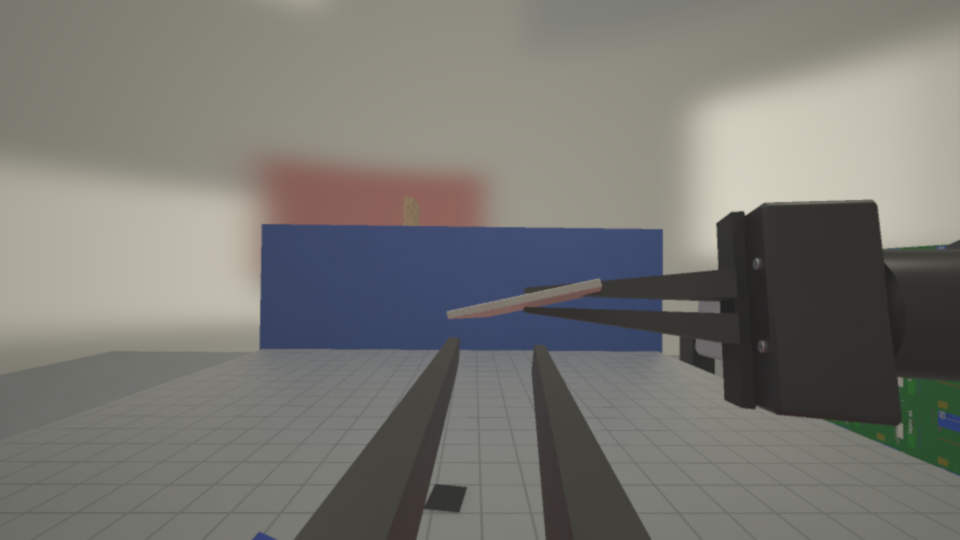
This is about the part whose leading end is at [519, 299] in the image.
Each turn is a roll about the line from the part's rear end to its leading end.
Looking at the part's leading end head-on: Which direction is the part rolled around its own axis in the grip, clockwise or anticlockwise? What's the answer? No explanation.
anticlockwise
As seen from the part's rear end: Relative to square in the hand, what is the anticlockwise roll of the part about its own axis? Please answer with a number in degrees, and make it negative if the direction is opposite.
-13
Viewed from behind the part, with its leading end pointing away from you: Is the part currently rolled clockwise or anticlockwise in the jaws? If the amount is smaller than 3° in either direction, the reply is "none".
clockwise
